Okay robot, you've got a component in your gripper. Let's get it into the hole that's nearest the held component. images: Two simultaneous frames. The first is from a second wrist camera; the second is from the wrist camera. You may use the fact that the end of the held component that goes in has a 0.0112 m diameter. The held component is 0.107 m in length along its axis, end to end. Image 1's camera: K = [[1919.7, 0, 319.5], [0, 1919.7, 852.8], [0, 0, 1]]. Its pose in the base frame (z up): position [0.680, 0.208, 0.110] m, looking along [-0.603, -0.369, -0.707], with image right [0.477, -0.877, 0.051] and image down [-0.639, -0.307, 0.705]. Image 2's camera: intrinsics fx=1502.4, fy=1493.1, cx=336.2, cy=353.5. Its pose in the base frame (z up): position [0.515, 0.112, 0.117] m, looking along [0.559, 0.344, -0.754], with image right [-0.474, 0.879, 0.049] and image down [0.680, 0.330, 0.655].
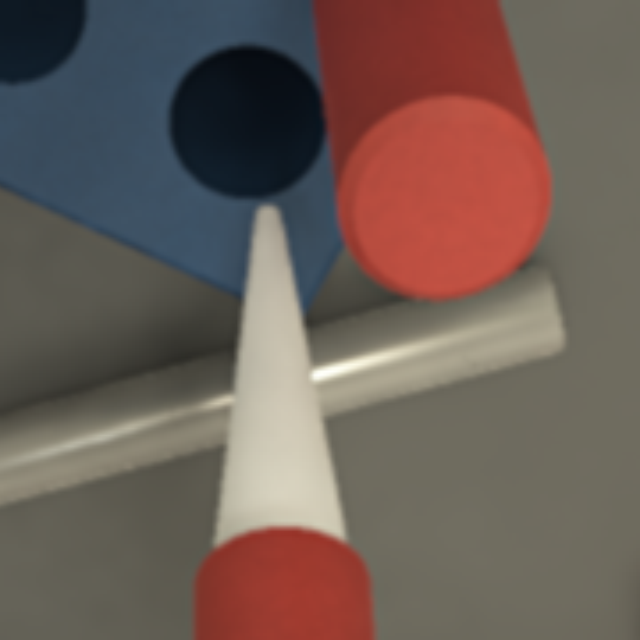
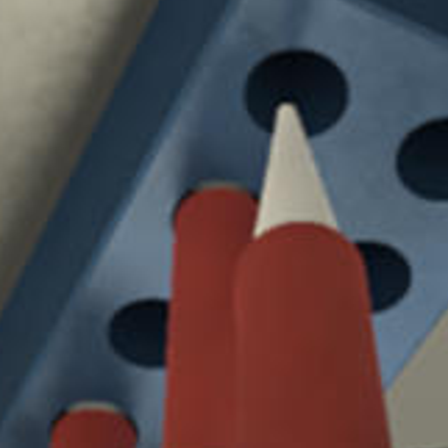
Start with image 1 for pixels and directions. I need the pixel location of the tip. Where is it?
(267, 215)
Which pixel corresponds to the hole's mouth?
(247, 124)
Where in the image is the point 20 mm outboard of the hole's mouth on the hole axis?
(253, 224)
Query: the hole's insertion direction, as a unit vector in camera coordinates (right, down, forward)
[-0.05, -0.70, 0.71]
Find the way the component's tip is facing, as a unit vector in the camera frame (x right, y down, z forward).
[-0.04, -0.81, 0.58]
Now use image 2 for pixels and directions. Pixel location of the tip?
(287, 112)
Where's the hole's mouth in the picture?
(296, 95)
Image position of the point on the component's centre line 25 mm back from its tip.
(293, 191)
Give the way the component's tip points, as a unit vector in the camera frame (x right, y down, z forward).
[-0.06, -0.52, 0.85]
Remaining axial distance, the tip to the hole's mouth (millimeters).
11 mm
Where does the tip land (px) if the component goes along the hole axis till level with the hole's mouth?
(285, 71)
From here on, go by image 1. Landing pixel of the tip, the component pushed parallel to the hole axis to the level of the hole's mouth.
(264, 163)
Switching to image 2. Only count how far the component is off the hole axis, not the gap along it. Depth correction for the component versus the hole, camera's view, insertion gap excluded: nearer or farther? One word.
farther
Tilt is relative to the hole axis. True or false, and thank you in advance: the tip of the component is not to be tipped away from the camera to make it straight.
True
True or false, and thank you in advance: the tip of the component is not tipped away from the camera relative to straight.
False
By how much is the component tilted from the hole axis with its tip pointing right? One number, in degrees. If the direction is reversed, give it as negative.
-0.8
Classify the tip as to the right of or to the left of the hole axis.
left
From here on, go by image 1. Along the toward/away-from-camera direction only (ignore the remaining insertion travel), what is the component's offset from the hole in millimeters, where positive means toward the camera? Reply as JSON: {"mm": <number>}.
{"mm": -4}
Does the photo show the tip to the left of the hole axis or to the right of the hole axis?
right
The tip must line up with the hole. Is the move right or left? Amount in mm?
1 mm left
